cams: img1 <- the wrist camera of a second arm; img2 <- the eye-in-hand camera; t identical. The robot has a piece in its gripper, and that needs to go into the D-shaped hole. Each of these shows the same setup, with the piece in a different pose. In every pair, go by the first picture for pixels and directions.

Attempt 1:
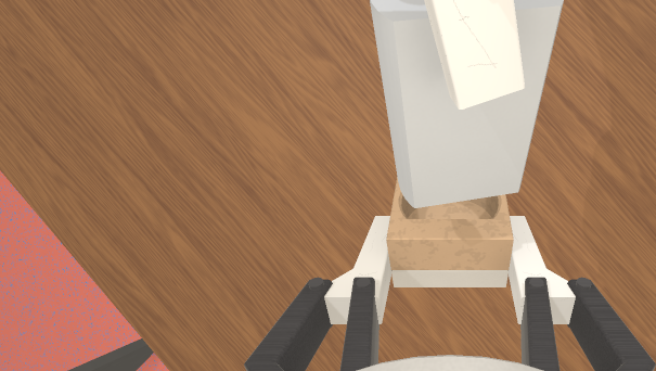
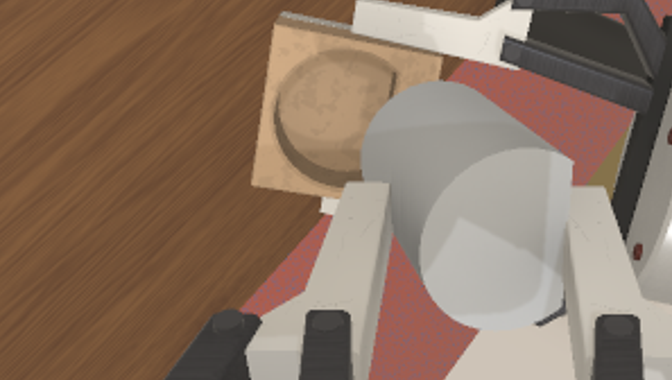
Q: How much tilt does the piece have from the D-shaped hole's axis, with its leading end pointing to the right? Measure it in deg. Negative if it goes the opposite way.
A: 0
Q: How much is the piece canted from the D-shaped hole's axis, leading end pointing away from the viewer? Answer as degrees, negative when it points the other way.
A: 11
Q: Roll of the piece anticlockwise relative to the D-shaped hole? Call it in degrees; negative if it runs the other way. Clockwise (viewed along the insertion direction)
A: 11
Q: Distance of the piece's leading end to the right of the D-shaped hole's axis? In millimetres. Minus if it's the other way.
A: 3
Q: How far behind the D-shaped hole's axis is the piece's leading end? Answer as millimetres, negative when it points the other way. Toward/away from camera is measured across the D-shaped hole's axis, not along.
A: -22
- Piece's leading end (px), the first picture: [459, 173]

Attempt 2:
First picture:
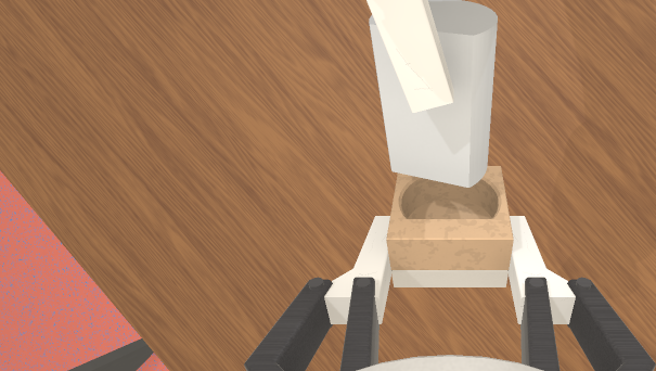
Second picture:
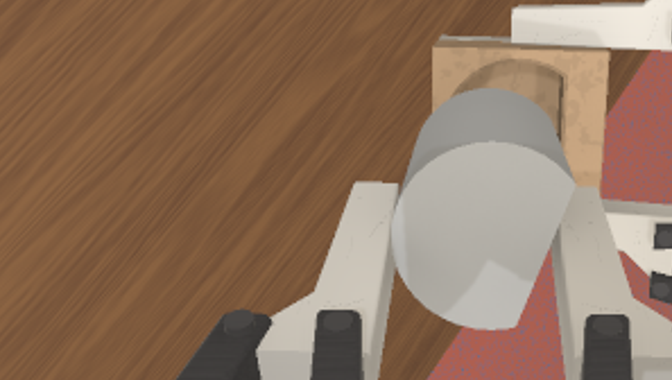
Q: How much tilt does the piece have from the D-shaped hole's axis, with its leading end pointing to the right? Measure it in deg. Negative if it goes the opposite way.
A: 1
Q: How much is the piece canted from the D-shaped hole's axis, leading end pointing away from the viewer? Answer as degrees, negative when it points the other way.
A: 2
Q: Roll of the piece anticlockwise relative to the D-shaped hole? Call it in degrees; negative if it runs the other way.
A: -19
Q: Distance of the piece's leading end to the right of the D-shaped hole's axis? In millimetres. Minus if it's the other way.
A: -4
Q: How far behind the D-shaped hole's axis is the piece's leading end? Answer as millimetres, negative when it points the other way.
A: 7
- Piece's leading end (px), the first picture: [439, 163]

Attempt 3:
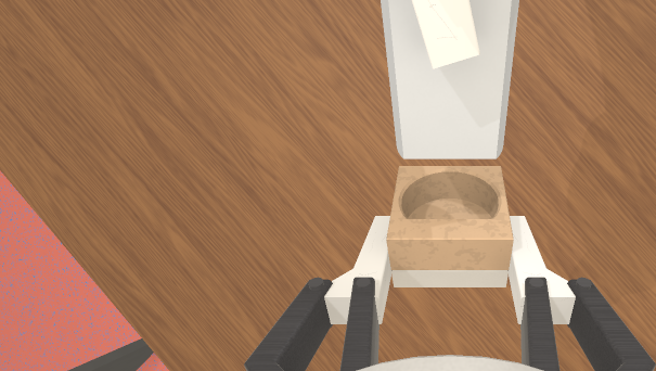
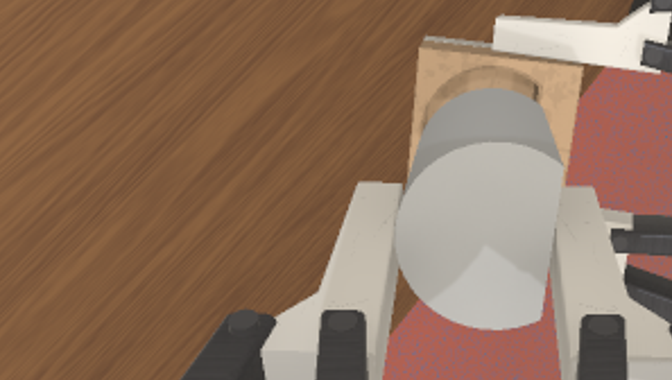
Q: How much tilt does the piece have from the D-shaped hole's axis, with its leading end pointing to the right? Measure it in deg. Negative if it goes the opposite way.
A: 0
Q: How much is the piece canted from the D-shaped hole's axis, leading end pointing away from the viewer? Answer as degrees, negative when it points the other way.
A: 0
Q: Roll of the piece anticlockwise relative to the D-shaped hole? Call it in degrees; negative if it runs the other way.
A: 0
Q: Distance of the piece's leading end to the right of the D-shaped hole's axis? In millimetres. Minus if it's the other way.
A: 0
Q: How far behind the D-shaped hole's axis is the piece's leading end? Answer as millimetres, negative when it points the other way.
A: 0
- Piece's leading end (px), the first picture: [449, 141]

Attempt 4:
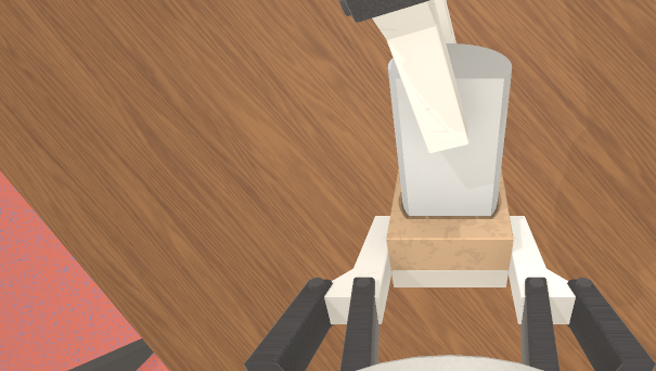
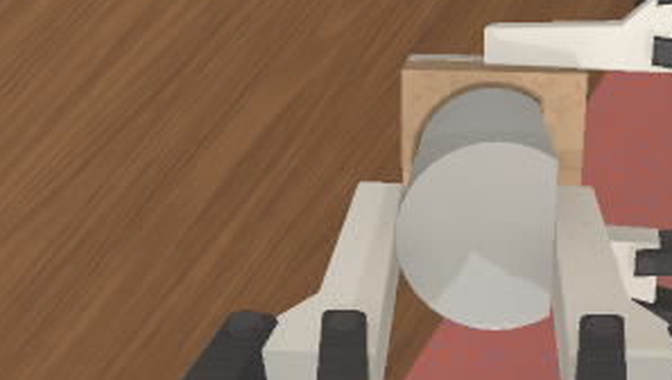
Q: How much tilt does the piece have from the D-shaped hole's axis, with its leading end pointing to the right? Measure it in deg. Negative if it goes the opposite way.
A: 0
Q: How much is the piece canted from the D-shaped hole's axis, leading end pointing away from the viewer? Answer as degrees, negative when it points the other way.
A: 0
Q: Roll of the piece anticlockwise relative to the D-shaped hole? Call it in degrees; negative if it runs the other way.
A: 0
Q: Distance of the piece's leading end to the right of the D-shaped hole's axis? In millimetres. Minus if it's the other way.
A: 0
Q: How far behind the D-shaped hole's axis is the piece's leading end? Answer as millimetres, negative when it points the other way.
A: 0
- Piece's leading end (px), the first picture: [449, 197]

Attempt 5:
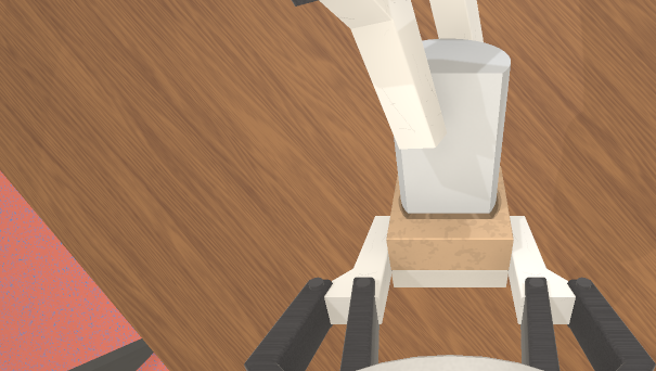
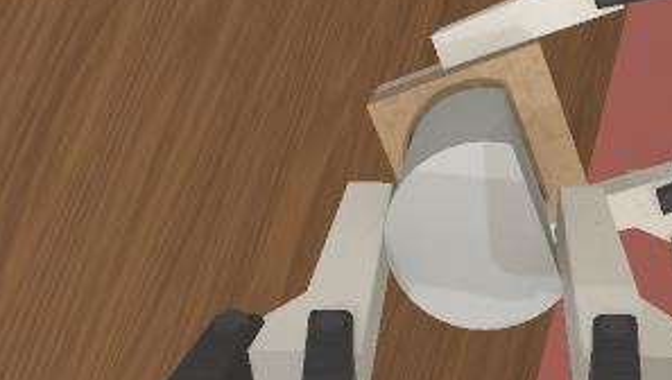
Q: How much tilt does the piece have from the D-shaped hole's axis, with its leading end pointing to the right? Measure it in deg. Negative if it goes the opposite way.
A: 0
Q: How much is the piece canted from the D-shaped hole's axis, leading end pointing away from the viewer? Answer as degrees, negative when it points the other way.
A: 0
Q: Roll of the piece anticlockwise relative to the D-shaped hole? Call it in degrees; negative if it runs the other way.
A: 0
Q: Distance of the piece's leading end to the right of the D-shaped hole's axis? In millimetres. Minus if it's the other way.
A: -1
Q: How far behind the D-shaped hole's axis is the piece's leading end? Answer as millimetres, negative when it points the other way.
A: 0
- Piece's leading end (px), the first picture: [448, 194]
